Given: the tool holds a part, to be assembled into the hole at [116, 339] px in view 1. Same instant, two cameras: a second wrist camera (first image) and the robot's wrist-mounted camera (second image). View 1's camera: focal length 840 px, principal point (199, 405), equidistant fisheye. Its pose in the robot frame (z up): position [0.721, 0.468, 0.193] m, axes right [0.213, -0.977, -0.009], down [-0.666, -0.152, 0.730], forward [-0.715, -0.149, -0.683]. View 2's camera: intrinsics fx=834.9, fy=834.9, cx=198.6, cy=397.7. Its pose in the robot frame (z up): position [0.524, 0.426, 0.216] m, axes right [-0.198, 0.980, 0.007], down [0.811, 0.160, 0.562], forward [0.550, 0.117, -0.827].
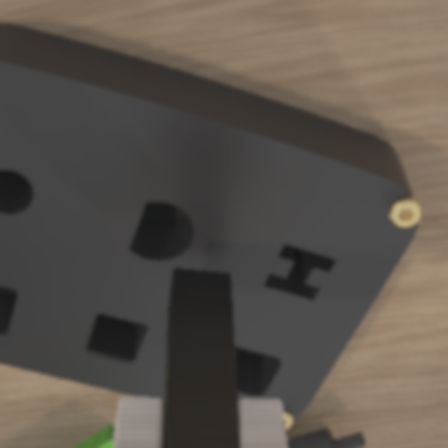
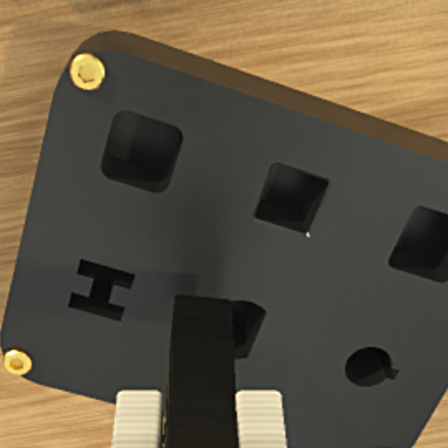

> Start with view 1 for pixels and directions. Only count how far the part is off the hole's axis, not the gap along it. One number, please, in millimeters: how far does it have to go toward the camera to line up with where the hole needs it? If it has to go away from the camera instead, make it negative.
-25 mm

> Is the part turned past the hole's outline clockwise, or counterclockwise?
counterclockwise

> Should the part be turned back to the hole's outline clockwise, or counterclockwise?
clockwise

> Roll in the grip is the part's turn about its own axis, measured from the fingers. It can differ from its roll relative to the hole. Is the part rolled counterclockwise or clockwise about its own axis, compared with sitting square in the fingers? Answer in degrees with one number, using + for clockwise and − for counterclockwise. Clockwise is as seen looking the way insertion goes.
6

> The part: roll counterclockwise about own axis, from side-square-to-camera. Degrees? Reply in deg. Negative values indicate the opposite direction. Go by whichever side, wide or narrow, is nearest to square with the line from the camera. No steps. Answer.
-7

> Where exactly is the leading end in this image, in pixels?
(198, 293)

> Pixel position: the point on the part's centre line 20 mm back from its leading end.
(199, 357)

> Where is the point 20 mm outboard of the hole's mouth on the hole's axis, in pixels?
(109, 399)

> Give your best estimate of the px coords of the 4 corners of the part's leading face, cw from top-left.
(172, 267), (231, 273), (223, 317), (167, 312)

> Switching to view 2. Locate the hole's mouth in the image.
(291, 200)

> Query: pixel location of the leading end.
(200, 321)

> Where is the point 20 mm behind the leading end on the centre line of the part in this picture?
(199, 371)

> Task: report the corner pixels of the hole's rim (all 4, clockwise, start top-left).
(274, 164), (330, 182), (307, 235), (253, 218)

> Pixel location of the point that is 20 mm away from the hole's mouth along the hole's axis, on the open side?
(301, 238)

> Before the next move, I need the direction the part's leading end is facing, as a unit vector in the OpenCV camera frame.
[0.01, -0.58, 0.82]

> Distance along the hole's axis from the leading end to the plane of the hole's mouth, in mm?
11 mm

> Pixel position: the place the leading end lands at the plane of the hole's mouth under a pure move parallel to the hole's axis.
(200, 298)

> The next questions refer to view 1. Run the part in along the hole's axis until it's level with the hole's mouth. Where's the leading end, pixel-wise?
(199, 262)

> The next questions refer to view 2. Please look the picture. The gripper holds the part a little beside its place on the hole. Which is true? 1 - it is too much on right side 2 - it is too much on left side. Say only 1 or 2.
2

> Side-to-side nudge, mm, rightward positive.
23 mm
